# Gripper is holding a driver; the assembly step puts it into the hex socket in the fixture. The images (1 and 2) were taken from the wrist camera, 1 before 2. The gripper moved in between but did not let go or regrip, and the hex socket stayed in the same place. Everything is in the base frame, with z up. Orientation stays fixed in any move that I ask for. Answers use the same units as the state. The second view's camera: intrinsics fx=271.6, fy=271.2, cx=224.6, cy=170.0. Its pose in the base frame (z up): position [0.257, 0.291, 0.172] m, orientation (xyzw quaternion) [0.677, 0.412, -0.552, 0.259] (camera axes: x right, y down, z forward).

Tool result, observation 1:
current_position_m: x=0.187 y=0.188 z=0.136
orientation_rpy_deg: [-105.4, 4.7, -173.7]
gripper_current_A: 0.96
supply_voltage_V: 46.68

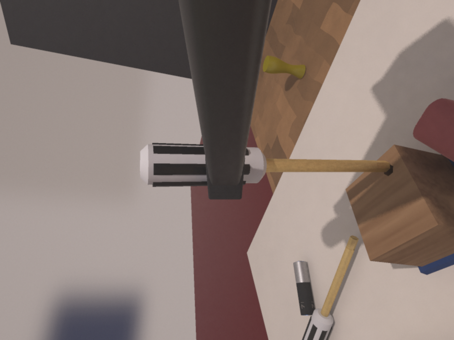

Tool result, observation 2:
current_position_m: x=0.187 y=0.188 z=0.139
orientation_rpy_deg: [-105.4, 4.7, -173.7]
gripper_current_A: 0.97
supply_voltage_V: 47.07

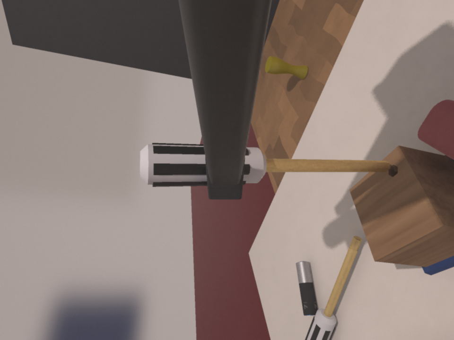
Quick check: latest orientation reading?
[-105.4, 4.7, -173.7]
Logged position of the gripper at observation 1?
x=0.187 y=0.188 z=0.136
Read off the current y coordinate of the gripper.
0.188 m
